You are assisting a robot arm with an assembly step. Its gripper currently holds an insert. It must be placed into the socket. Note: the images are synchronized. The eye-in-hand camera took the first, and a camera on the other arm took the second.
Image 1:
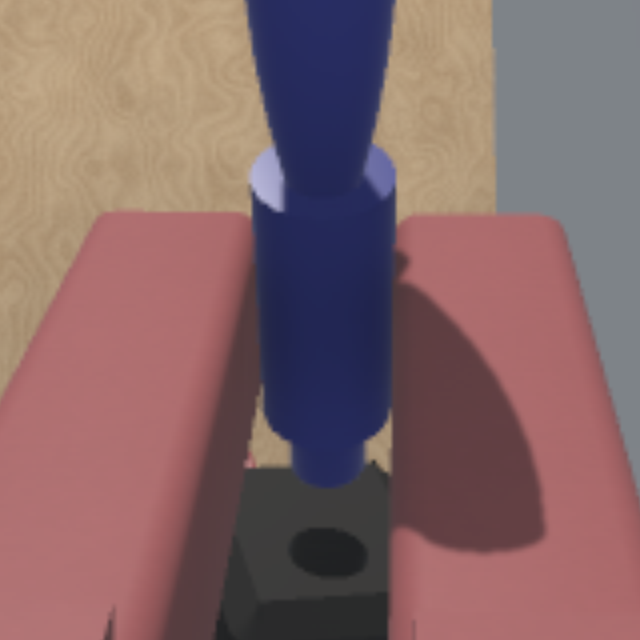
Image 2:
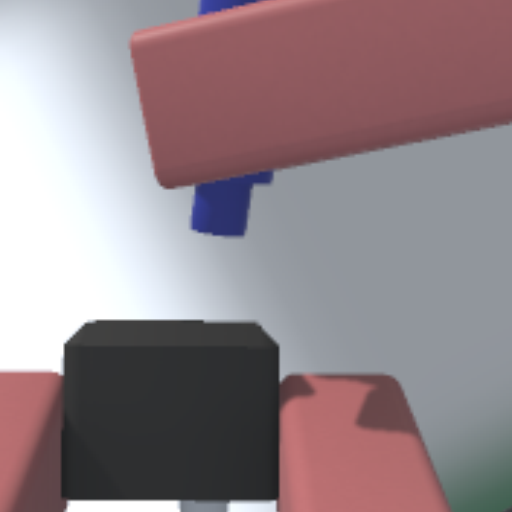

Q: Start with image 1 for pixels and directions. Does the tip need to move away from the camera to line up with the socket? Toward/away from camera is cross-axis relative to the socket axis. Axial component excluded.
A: Yes
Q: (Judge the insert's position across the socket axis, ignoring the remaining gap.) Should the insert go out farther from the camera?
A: Yes
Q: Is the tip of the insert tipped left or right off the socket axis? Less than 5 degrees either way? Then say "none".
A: Right
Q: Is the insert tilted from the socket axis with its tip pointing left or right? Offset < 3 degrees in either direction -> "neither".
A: Right
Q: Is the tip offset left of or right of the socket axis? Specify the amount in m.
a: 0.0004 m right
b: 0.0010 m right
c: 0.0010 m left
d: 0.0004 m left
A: c
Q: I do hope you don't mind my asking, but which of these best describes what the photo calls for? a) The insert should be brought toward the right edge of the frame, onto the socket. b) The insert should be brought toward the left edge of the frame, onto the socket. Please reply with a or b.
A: a
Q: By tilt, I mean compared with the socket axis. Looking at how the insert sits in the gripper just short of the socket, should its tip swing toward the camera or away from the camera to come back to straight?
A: Its tip should swing 11° toward the camera.
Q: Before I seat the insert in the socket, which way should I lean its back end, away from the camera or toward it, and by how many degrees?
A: Away from the camera, by 11 degrees.
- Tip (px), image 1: x=328, y=461
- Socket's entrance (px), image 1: x=328, y=552
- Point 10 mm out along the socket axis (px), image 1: x=345, y=437
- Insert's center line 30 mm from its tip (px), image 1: x=322, y=117
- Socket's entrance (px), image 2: x=205, y=322
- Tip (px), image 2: x=217, y=232
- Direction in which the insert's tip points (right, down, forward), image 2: [-0.14, 0.99, 0.08]
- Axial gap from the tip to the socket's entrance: 0.0087 m
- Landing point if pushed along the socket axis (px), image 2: x=216, y=322
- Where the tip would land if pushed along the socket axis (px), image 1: x=313, y=562
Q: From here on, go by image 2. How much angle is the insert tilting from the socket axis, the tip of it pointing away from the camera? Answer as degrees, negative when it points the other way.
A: 10
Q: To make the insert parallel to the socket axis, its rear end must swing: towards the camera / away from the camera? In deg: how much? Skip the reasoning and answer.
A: Away, 10 degrees
